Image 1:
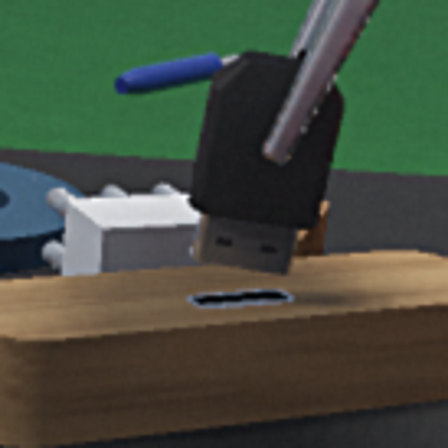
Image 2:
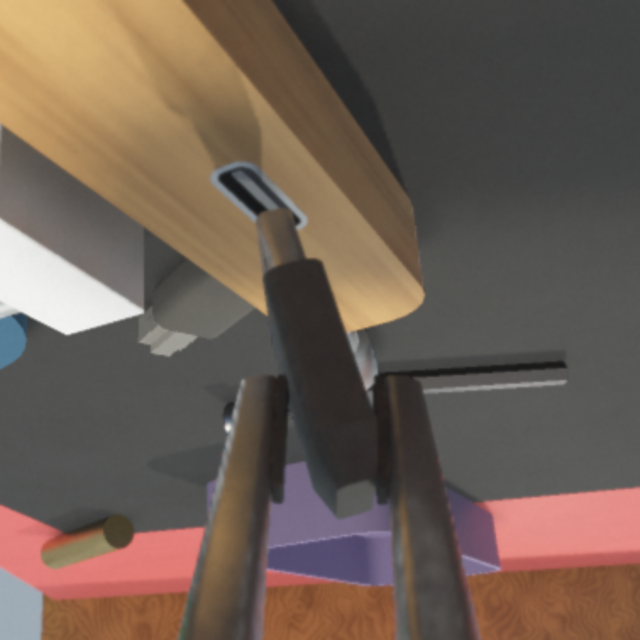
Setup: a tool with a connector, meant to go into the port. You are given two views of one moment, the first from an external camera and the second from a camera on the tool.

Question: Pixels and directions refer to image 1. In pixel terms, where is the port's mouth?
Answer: [240, 298]
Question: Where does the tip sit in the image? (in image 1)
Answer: [240, 262]
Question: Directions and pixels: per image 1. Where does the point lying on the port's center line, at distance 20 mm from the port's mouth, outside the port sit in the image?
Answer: [251, 197]
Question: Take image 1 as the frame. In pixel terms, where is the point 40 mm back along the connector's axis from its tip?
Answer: [283, 71]
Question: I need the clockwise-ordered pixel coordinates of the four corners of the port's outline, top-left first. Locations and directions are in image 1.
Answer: [188, 297], [277, 290], [292, 299], [203, 307]
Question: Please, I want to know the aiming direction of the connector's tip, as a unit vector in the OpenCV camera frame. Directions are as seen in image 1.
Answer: [-0.23, 0.86, 0.45]
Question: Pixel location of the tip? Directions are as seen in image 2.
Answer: [276, 246]
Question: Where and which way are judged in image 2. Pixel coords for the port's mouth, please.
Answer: [261, 200]
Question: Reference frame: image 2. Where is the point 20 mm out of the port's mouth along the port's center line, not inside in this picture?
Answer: [268, 317]
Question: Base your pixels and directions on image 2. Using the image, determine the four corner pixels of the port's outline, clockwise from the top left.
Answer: [212, 175], [246, 163], [305, 223], [274, 233]
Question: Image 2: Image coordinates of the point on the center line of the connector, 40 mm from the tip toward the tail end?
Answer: [351, 486]
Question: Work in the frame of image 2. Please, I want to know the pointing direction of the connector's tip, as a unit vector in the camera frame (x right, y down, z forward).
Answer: [-0.27, -0.87, 0.40]
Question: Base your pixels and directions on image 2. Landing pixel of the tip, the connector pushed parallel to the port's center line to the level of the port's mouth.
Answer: [273, 203]
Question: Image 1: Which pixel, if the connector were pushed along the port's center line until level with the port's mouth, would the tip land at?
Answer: [236, 301]
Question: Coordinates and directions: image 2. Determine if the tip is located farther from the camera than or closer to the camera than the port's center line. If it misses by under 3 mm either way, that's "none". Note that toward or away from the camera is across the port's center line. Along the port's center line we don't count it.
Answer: none
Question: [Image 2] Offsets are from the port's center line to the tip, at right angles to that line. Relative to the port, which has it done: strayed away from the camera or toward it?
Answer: away
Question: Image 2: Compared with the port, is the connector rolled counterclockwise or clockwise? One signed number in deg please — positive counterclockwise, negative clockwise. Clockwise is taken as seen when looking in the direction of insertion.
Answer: -26
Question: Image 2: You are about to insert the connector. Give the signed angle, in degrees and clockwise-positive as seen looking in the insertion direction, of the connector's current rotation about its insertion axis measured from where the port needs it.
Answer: +26°
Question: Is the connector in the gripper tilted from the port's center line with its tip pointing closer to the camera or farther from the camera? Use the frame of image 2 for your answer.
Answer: Farther
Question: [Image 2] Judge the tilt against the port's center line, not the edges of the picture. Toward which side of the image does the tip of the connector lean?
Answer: Left
